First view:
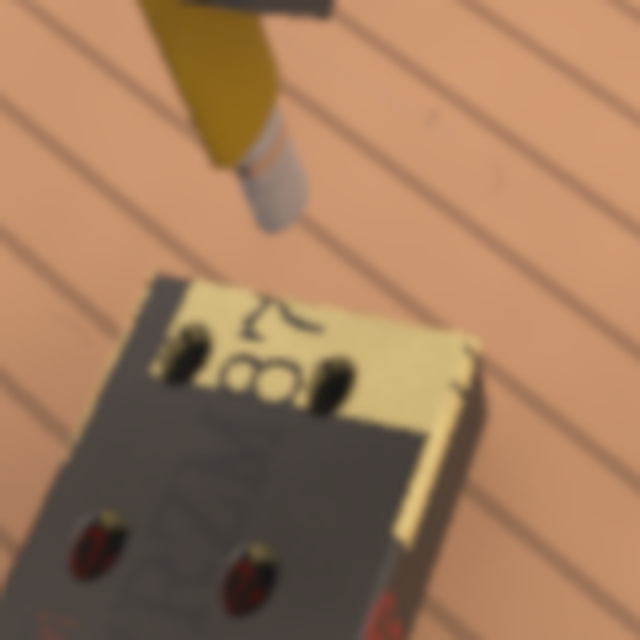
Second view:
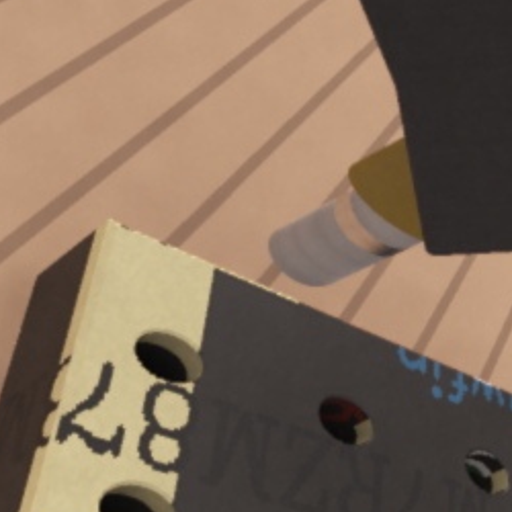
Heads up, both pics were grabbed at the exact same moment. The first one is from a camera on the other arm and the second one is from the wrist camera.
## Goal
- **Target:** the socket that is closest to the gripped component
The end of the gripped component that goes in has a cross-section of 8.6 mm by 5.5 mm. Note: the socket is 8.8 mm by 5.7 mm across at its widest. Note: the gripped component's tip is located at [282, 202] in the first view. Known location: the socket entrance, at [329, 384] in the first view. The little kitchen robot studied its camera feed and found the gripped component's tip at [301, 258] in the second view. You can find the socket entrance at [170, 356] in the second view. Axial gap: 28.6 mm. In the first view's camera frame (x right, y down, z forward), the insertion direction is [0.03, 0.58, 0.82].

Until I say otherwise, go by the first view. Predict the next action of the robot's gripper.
Swing the gripped component's rear end 5° right, pivoting on its leading end. Shift the gripped component 4.1 mm toward the camera. Then slide it straight in.

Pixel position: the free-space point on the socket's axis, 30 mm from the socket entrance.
[287, 223]

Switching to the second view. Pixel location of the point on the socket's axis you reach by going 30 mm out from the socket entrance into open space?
[340, 248]

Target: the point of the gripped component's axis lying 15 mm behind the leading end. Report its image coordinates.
[410, 205]

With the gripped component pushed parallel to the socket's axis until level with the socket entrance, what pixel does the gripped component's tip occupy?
[139, 363]

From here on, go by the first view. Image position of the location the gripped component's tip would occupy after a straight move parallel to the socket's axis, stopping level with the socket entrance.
[323, 355]
